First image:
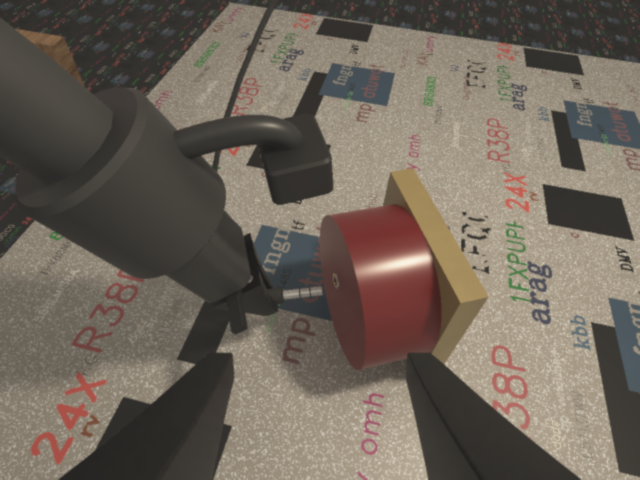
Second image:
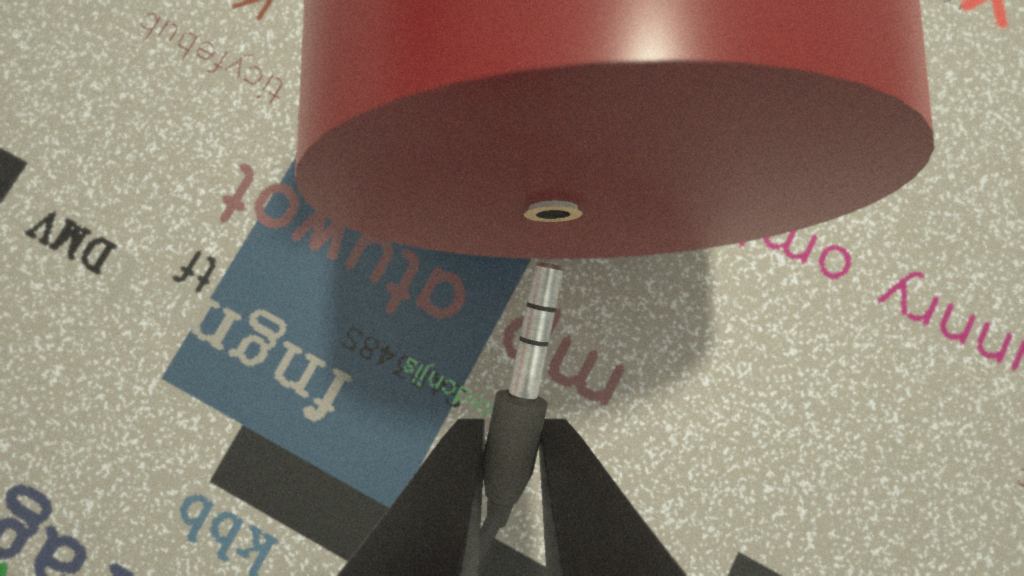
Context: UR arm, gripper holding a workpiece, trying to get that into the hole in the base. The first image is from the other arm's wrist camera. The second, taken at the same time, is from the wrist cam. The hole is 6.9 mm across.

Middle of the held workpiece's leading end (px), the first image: (323, 290)
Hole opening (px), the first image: (335, 280)
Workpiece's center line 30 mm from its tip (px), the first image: (282, 295)
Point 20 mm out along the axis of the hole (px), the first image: (307, 286)
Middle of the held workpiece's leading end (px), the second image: (550, 263)
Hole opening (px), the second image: (553, 214)
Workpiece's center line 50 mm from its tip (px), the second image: (503, 485)
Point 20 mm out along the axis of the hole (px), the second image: (554, 315)
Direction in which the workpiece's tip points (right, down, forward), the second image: [0.20, -0.98, -0.06]
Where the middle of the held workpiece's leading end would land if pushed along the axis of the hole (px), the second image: (549, 226)
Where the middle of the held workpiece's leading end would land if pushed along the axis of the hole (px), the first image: (334, 288)
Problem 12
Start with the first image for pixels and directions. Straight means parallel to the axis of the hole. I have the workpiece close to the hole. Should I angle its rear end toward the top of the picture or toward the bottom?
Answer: Bottom
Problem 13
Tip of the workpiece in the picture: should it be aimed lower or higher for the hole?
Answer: higher
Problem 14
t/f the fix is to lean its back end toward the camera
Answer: true
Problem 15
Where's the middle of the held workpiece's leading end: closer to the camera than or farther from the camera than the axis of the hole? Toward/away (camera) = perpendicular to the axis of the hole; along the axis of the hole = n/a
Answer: Farther
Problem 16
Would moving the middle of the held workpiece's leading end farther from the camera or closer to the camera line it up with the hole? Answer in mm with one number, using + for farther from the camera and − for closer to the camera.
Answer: -8.2
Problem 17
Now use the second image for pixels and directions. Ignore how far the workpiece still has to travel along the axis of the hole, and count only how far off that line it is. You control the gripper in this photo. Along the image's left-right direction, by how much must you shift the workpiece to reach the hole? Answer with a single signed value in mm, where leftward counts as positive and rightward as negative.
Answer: -0.7 mm
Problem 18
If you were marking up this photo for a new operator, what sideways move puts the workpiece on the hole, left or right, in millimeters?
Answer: Right, 0.7 mm
